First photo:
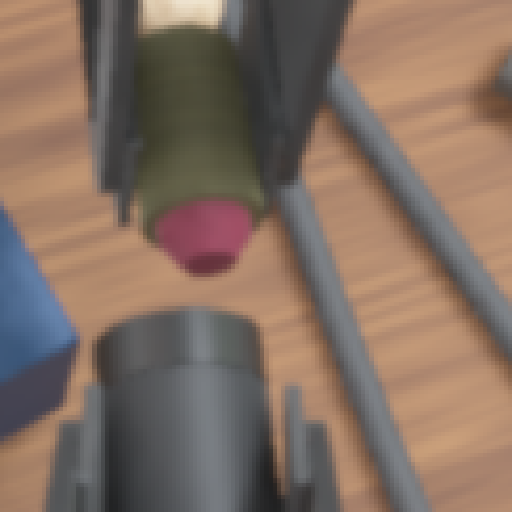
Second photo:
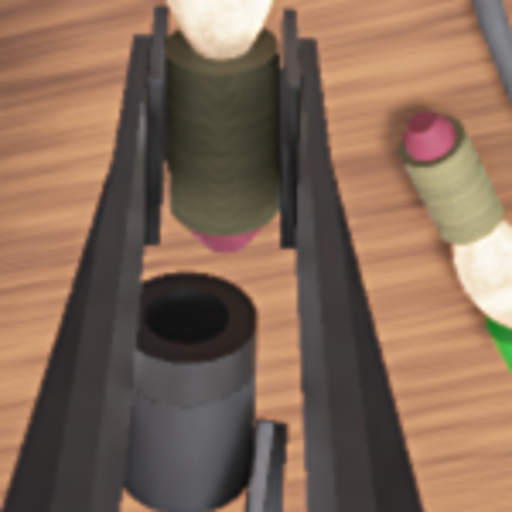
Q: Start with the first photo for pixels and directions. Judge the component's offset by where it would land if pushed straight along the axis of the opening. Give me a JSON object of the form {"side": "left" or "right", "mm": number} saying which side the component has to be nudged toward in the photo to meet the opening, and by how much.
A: {"side": "left", "mm": 4.6}
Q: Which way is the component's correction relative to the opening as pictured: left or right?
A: Left
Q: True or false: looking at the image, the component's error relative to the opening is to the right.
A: True
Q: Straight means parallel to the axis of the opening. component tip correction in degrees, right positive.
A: -2
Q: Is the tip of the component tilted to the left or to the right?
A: The tip is tilted to the right.
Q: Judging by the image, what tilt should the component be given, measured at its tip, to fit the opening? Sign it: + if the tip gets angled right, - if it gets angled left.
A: -2°
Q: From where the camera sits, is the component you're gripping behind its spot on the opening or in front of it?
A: Behind
